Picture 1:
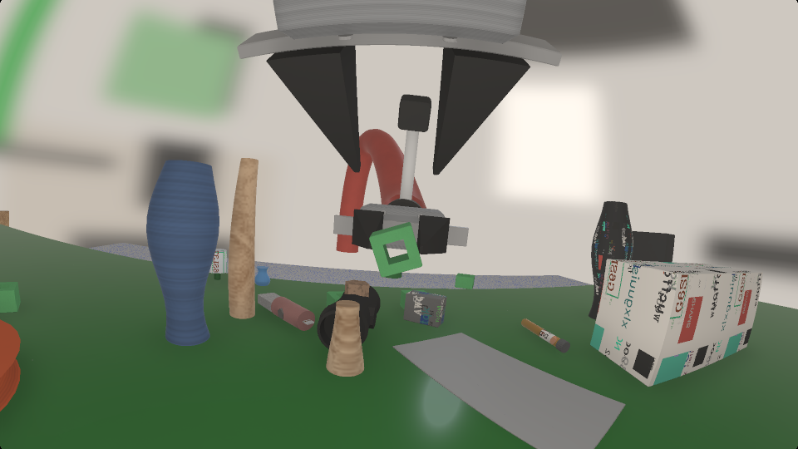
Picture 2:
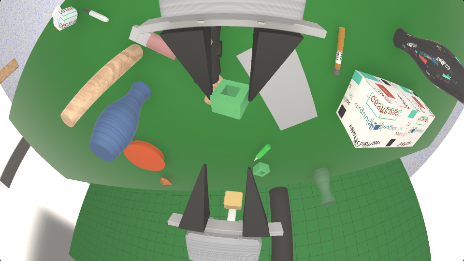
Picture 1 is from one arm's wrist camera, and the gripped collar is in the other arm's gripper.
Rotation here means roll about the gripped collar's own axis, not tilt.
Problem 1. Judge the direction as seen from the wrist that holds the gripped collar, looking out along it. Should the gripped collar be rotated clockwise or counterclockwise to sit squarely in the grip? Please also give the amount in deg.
21.2 degrees counterclockwise
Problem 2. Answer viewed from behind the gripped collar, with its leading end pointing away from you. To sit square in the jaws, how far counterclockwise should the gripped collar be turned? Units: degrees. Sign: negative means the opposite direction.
21.2
